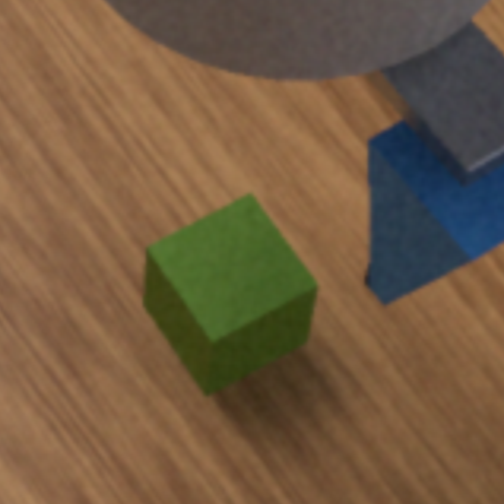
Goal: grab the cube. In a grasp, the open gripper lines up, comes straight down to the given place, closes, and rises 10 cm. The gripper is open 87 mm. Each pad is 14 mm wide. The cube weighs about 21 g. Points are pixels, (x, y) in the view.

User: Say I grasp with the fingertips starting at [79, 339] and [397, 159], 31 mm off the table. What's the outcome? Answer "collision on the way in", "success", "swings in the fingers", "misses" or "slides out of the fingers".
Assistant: misses
